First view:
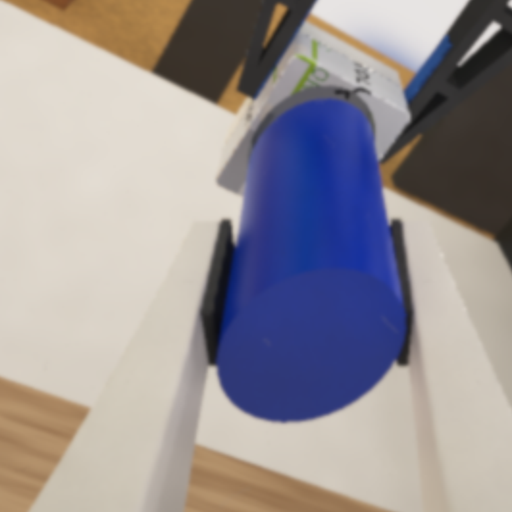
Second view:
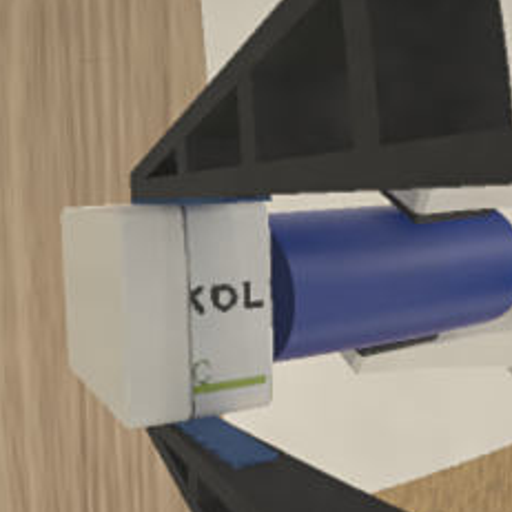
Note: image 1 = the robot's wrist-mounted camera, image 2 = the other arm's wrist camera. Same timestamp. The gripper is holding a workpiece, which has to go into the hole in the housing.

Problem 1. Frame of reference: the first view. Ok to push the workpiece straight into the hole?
Yes. It's lined up and straight, so guide it straight in.
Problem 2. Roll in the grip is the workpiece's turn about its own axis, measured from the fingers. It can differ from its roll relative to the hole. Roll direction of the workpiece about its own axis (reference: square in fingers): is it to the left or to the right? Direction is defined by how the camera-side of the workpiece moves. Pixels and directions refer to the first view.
right
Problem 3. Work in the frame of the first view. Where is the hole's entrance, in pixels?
[310, 150]
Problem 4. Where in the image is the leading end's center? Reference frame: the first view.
[310, 163]
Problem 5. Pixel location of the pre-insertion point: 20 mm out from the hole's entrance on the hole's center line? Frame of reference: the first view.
[310, 199]
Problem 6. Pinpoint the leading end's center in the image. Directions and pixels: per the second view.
[245, 289]
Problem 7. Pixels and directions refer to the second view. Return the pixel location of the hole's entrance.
[217, 291]
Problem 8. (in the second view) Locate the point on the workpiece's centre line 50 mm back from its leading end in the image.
[448, 264]
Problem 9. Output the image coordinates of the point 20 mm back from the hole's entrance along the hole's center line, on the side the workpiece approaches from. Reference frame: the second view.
[311, 280]
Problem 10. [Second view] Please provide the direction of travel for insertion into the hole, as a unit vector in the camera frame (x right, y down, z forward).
[-0.97, 0.04, -0.24]
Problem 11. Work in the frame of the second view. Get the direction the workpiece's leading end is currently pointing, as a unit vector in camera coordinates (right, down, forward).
[-0.97, 0.03, -0.23]
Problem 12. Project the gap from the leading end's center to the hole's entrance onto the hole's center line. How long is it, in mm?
6 mm
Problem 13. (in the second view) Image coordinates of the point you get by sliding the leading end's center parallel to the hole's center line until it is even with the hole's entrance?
[217, 292]
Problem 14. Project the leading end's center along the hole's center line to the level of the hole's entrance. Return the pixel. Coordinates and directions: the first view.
[310, 150]
